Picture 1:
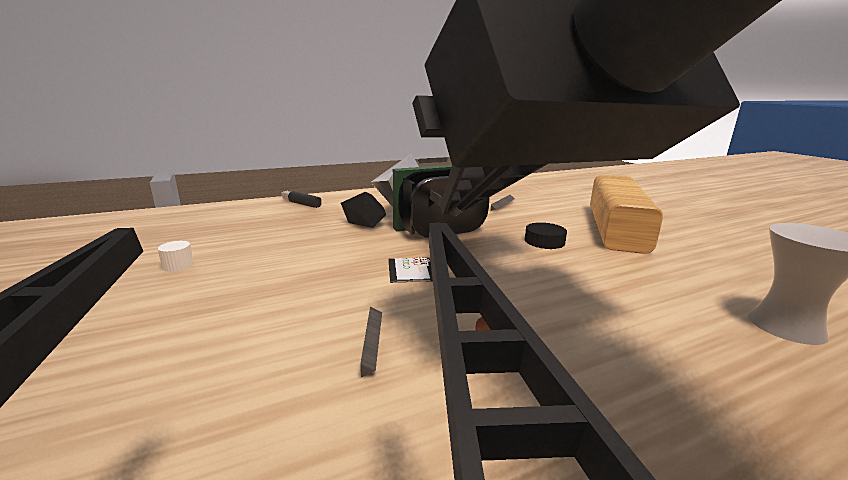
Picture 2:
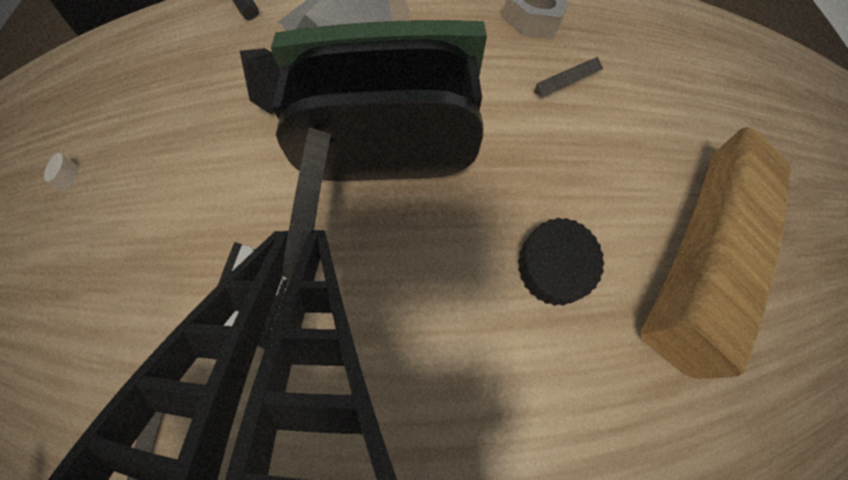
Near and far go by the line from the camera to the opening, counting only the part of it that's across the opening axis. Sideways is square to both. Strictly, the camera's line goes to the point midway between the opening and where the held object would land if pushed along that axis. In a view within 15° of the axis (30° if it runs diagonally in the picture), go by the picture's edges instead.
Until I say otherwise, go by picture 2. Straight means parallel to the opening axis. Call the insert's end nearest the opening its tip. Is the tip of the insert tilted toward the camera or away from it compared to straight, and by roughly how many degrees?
Toward the camera, 2°
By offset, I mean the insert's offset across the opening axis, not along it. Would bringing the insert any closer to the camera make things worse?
Yes
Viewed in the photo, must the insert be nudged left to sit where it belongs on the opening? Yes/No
No
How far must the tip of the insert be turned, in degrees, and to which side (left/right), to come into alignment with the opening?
4 degrees, left
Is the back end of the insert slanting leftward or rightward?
It slants leftward.
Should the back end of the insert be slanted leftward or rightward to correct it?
It should be slanted rightward.
